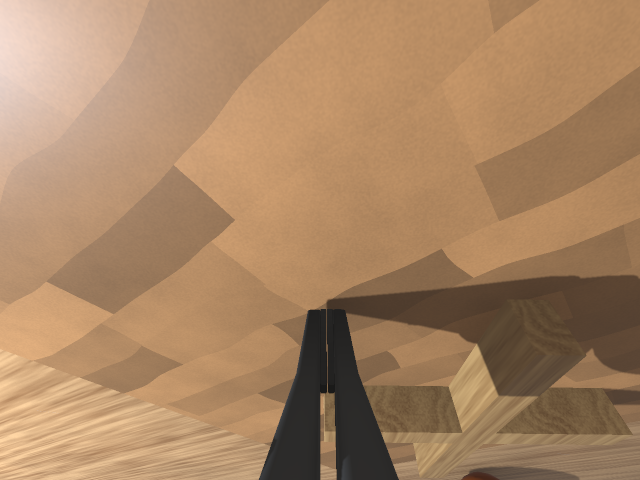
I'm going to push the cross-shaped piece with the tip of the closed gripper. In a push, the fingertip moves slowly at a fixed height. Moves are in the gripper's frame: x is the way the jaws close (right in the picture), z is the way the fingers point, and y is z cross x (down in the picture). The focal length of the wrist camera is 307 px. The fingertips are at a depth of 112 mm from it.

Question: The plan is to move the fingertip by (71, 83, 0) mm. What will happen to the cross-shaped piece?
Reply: It slides along with almost no turn.

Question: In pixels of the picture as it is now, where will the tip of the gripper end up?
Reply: (459, 403)
